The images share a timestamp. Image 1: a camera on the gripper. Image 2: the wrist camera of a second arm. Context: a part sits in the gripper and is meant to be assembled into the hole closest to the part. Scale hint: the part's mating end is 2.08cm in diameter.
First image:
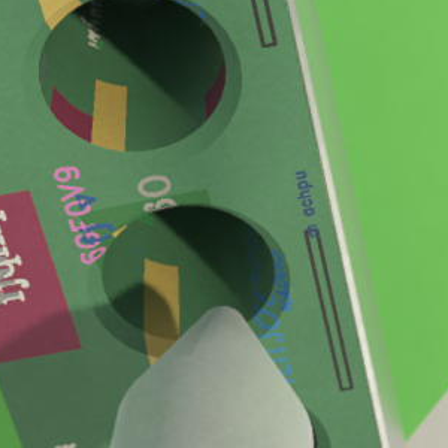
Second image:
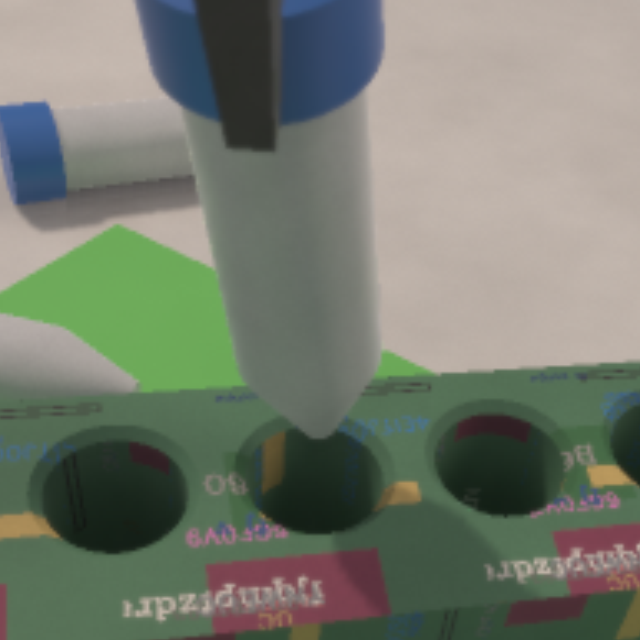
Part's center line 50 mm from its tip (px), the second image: (286, 189)
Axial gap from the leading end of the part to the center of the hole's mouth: 7 mm
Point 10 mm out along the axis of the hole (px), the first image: (191, 345)
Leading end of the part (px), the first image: (223, 324)
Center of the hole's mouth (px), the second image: (315, 472)

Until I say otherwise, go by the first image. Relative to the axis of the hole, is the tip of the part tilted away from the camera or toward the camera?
Away

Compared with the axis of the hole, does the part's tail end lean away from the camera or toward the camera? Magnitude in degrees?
Toward, 7°

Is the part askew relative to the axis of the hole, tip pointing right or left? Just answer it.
Right

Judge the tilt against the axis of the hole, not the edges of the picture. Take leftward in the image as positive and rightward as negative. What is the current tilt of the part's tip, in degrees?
-6°

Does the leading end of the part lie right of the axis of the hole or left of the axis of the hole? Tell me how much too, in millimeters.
Right, 4 mm

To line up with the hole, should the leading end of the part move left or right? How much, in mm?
Left, 4 mm
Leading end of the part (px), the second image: (319, 424)
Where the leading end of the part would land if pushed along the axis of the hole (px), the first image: (220, 284)
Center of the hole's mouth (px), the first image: (188, 284)
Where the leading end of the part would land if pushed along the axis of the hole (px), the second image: (317, 452)
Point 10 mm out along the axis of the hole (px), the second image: (318, 431)
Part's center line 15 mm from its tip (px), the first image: (215, 413)

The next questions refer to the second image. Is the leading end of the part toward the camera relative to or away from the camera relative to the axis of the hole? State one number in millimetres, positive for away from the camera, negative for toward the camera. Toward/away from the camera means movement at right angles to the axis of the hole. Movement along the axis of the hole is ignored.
4

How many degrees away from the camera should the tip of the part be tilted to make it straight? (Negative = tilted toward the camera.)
-6°

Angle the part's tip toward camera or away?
toward
